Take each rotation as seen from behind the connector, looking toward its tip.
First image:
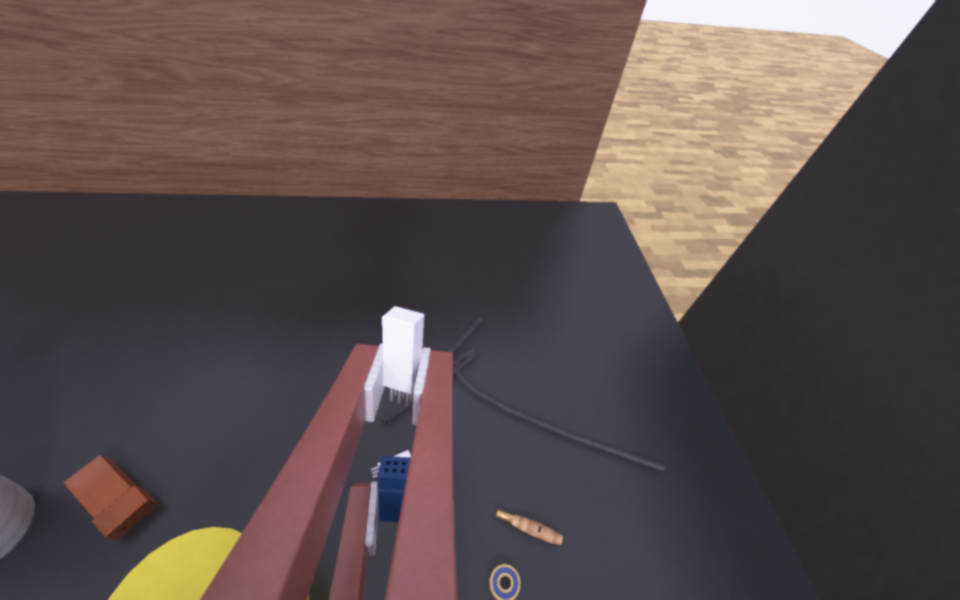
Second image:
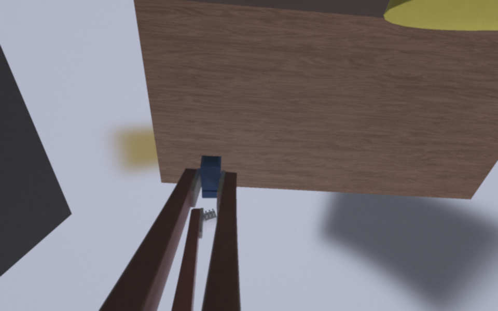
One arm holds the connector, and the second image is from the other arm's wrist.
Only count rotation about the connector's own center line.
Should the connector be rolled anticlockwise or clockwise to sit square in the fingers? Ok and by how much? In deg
Anticlockwise, 18°
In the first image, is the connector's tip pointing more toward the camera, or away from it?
Away
